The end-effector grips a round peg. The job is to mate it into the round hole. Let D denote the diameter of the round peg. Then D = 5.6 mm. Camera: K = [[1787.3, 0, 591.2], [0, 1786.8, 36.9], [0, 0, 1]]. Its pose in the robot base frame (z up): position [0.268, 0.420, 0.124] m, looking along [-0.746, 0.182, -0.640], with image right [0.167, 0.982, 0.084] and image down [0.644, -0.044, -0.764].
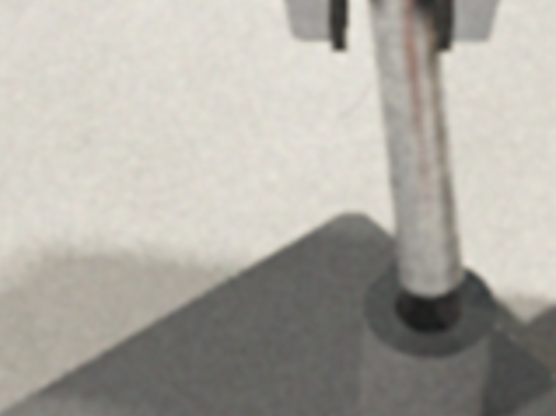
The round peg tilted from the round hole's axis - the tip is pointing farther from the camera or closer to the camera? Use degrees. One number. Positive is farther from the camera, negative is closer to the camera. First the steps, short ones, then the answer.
Tip at (432, 272)
20 mm back along its center line: (412, 92)
If it were straight, that would be at (438, 104)
The difference has a component of 12.8 px farther from the camera
At about 8.3 px/mm, that's 12.8 / 8.3 = 1.5 mm
Its back end leans asin(1.5 / 20) = 4° that way, so its tip points closer to the camera
=> -4
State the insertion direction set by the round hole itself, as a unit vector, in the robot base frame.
[0.00, 0.00, -1.00]
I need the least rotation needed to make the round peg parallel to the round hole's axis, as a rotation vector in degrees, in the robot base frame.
[-6, 5, 0]
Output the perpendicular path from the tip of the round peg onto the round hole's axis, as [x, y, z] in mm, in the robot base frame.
[-1.4, 0.1, 0.0]
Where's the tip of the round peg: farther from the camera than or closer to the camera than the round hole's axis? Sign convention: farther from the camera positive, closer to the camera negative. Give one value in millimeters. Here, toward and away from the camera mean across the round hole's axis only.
-1.4
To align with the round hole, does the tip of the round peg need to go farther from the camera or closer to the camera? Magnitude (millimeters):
1.4 mm farther
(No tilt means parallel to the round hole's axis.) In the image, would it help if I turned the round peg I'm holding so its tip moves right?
No
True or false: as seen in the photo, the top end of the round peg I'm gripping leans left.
True
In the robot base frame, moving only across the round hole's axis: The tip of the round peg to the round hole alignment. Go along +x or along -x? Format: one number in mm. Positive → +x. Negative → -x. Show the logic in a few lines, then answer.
Move right ≈ -0.1 mm, along [0.13, 0.99, 0.00]
Move farther from the camera ≈ 1.4 mm, along [-0.99, 0.13, 0.00]
x: -0.1 × 0.13 + 1.4 × -0.99 = -1.4 mm
=> -1.4
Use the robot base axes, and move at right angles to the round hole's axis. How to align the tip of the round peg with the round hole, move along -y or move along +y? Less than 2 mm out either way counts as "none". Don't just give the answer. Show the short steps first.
Move right ≈ -0.1 mm, along [0.13, 0.99, 0.00]
Move farther from the camera ≈ 1.4 mm, along [-0.99, 0.13, 0.00]
y: -0.1 × 0.99 + 1.4 × 0.13 = 0.1 mm
=> none
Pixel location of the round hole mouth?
(430, 306)
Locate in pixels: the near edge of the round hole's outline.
(428, 333)
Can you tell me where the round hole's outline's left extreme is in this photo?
(394, 305)
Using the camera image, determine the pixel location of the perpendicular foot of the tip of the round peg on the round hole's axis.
(431, 260)
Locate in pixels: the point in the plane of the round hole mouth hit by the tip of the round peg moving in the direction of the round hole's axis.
(430, 318)
